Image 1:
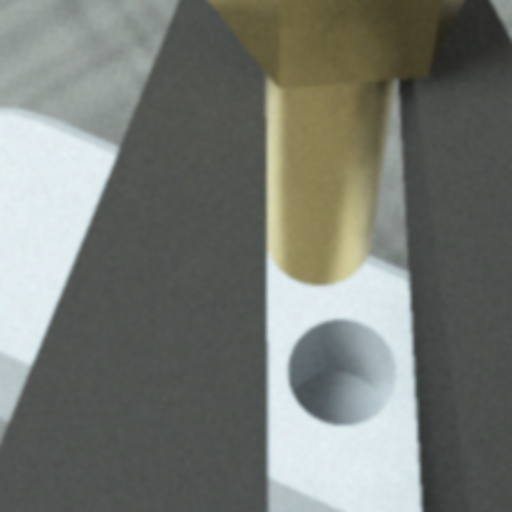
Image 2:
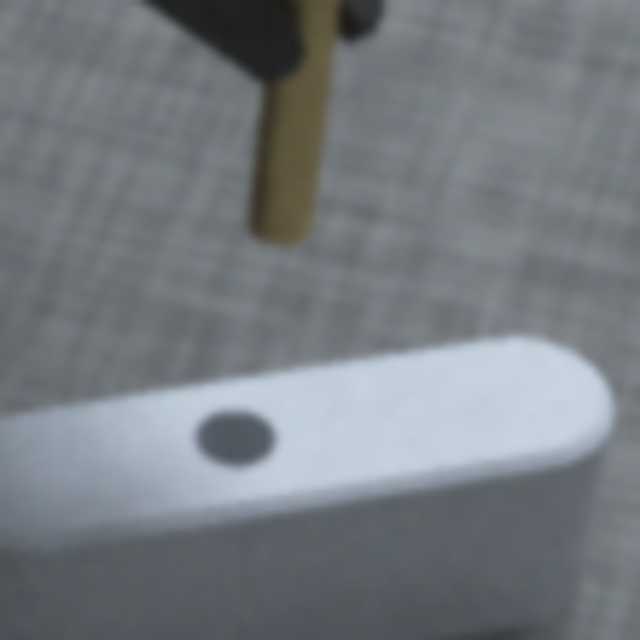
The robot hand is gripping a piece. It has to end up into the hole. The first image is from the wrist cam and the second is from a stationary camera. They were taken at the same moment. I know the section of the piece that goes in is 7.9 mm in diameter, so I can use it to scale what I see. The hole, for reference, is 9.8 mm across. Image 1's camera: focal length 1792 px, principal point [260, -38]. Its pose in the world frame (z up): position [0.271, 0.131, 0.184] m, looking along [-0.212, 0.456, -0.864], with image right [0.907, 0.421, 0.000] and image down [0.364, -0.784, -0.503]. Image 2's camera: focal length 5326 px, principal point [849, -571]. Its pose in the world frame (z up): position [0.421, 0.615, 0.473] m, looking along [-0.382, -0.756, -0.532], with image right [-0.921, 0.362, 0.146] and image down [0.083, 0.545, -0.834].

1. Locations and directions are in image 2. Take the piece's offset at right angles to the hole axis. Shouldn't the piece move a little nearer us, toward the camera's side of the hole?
Yes

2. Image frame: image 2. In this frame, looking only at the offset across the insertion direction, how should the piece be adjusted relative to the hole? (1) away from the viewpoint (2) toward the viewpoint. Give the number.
2
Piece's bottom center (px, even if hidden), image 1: [318, 239]
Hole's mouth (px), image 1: [341, 371]
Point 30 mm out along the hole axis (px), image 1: [357, 248]
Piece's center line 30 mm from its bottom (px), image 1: [332, 52]
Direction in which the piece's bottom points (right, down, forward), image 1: [0.00, 0.50, 0.86]
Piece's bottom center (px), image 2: [279, 228]
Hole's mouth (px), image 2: [235, 438]
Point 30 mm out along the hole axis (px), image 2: [257, 247]
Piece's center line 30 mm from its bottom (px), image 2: [302, 27]
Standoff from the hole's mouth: 31.4 mm
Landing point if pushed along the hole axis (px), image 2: [255, 428]
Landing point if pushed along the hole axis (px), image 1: [308, 369]

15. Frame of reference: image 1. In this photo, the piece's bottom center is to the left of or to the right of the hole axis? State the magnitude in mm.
Left, 2.9 mm

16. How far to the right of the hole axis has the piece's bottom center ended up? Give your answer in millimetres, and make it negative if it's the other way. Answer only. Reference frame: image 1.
-2.9

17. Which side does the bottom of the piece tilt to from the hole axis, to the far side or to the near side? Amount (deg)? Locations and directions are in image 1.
0.0°
